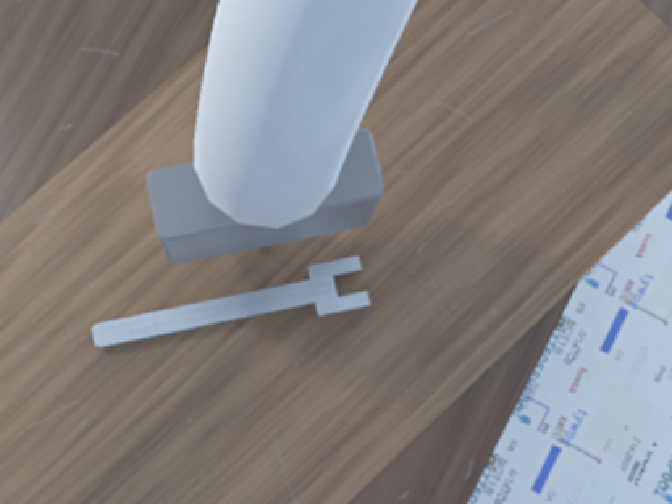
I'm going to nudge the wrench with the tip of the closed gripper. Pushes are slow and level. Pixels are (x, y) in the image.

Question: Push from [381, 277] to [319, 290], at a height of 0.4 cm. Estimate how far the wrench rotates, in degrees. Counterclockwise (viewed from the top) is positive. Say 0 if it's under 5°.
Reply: 0
